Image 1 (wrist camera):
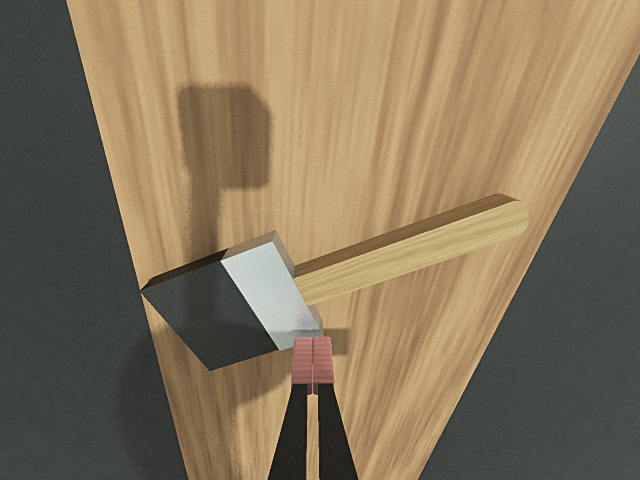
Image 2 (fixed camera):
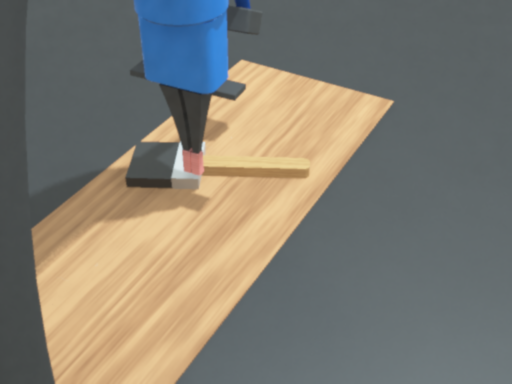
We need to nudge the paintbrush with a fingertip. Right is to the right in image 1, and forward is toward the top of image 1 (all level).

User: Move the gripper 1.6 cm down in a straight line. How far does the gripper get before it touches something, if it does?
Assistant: About 0.6 cm
